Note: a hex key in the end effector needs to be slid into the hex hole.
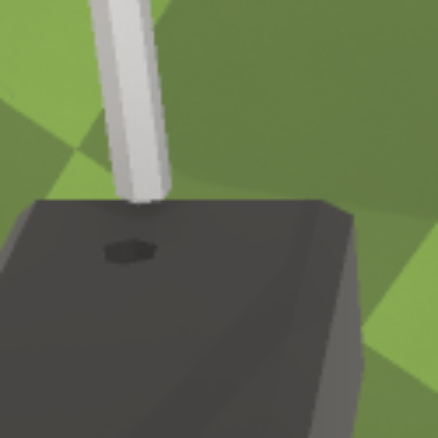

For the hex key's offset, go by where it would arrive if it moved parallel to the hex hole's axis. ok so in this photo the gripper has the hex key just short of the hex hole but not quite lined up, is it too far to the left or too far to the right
too far to the right

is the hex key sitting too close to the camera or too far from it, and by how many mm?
too far from the camera, 7 mm

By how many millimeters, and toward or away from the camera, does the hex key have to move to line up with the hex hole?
7 mm toward the camera.

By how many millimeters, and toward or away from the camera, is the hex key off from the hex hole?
7 mm away from the camera.
